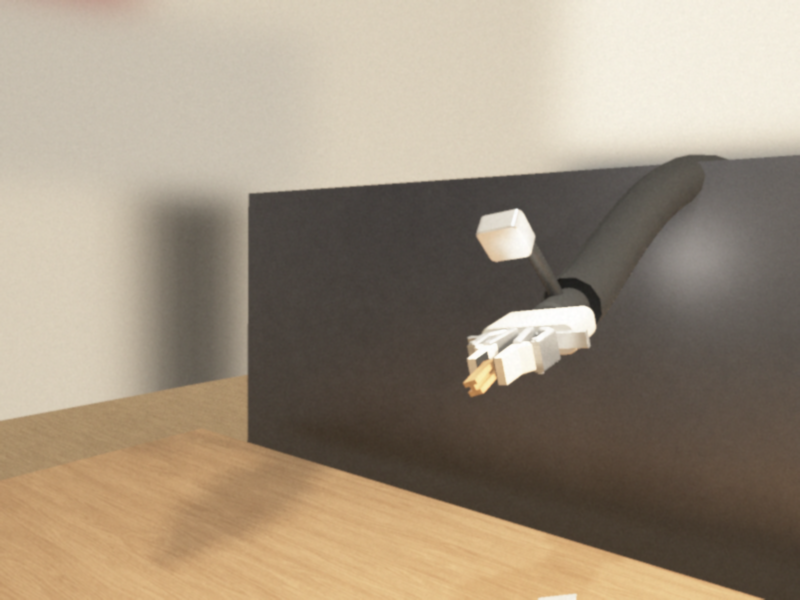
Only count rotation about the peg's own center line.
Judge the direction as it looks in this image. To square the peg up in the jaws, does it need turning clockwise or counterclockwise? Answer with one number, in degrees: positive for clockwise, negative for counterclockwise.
16
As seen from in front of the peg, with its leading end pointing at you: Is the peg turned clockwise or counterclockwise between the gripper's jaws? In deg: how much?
counterclockwise, 16°
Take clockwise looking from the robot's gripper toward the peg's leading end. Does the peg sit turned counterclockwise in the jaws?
no
